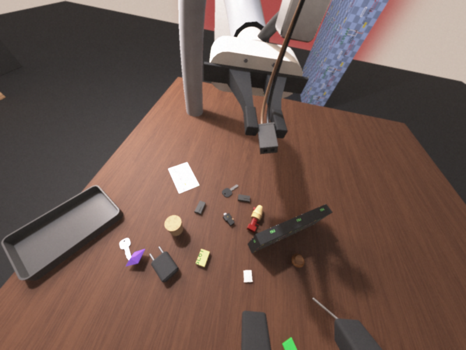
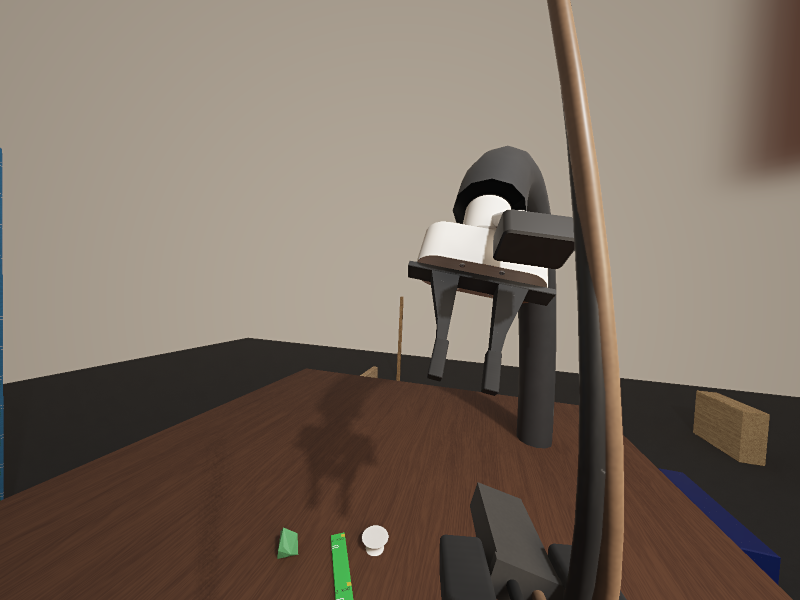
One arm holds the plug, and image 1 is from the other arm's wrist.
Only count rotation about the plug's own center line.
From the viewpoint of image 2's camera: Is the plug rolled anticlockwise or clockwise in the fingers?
Clockwise
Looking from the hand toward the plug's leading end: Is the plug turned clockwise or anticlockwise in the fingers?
Clockwise
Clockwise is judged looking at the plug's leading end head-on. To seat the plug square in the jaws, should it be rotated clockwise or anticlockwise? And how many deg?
Clockwise, 17 degrees
